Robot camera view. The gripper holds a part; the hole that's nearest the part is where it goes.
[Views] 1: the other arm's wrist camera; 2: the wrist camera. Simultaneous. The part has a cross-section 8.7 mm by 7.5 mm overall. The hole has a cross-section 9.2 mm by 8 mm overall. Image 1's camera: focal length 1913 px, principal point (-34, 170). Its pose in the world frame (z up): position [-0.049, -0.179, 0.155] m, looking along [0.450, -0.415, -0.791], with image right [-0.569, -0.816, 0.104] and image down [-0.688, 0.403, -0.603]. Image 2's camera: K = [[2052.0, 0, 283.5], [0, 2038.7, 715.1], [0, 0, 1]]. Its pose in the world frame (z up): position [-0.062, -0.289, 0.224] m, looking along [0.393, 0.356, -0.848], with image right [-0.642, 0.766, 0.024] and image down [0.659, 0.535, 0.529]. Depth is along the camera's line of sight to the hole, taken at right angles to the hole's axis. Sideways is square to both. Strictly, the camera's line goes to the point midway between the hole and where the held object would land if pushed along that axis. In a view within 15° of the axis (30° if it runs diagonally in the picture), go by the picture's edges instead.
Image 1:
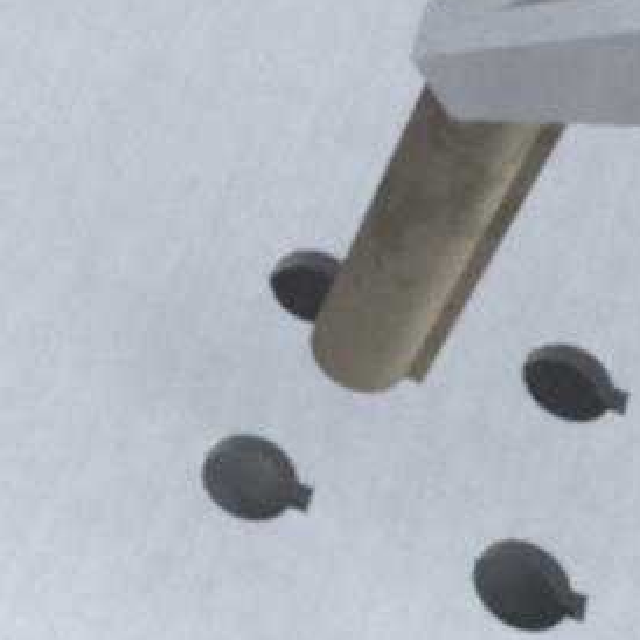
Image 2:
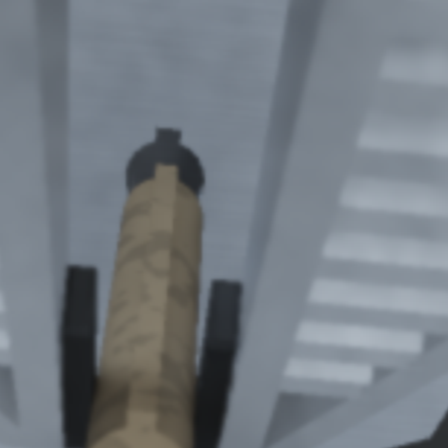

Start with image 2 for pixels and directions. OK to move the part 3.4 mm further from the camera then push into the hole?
Yes. It's already straight, so go ahead.
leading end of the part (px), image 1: (359, 349)
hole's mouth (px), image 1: (249, 476)
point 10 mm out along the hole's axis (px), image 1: (278, 415)
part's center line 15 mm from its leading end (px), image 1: (420, 229)
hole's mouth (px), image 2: (164, 180)
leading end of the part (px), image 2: (162, 218)
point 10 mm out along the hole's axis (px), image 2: (162, 211)
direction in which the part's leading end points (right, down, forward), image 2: [-0.02, -0.53, 0.85]
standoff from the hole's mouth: 22.2 mm
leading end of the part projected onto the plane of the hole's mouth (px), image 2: (168, 147)
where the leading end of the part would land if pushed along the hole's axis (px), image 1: (288, 492)
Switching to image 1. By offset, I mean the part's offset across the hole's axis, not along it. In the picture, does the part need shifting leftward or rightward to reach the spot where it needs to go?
It needs shifting leftward.
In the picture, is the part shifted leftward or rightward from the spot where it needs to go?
It's shifted rightward.
